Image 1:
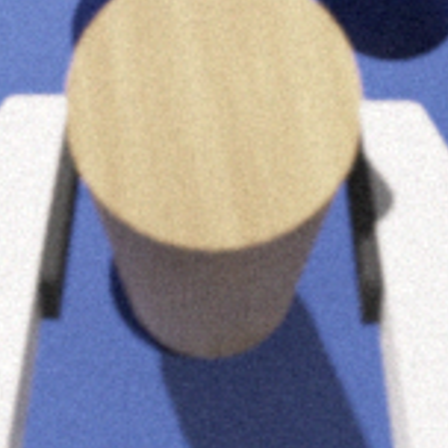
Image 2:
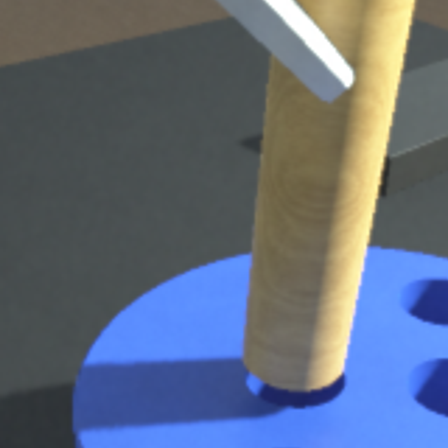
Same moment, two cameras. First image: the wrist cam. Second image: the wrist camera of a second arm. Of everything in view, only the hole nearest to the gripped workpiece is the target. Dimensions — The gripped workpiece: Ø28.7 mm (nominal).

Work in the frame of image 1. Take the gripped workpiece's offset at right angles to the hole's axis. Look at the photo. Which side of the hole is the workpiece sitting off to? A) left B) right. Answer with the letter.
B
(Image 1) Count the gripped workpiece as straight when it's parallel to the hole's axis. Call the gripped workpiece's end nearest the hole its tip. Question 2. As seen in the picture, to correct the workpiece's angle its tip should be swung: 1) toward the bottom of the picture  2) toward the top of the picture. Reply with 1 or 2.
2
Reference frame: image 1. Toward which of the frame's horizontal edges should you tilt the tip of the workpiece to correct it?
Toward the top edge
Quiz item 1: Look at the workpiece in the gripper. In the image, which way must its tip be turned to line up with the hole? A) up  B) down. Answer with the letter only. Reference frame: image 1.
A
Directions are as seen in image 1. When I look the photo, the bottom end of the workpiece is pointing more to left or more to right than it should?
left
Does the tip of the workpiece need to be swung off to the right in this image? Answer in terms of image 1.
Yes.
